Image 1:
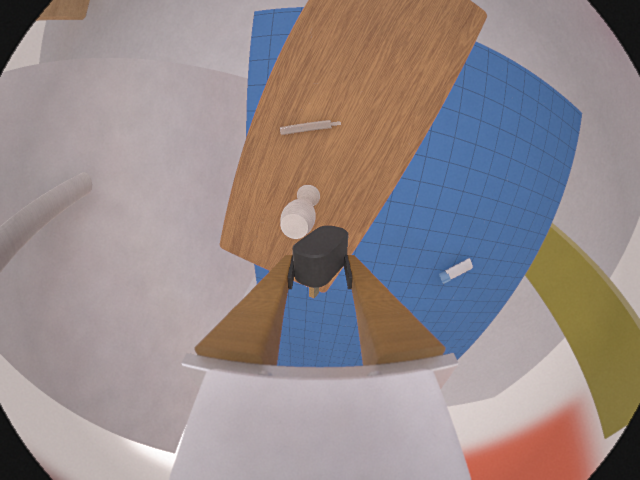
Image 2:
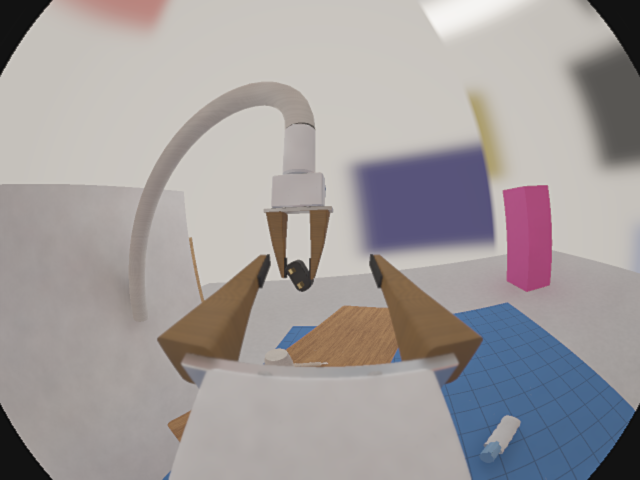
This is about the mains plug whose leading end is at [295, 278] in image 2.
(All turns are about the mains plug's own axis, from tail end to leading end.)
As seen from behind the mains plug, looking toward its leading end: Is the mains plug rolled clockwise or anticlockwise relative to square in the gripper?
Clockwise
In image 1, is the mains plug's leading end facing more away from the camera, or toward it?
Away
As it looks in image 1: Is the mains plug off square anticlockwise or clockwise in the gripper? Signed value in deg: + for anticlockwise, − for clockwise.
-31
